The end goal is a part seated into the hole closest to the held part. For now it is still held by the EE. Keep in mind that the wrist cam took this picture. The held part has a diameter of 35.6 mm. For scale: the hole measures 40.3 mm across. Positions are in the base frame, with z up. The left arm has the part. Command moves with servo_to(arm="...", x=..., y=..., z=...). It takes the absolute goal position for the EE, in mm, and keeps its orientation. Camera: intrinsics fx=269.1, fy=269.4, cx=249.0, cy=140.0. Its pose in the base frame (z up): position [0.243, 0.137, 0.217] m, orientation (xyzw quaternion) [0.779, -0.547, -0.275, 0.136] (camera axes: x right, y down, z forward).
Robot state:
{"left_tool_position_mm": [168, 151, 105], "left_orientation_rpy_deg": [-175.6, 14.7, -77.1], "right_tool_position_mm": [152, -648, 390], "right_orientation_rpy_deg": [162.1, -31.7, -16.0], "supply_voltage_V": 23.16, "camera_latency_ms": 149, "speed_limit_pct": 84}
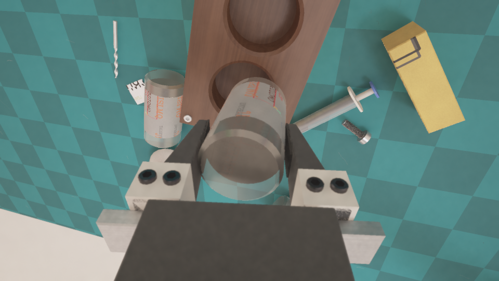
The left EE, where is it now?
[168, 151, 105]
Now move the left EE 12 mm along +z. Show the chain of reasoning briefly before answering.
Now at [168, 151, 105]
Move by [0, 0, 12]
x: 168 + 0 = 168
y: 151 + 0 = 151
z: 105 + 12 = 117
So: servo_to(arm="left", x=168, y=151, z=117)
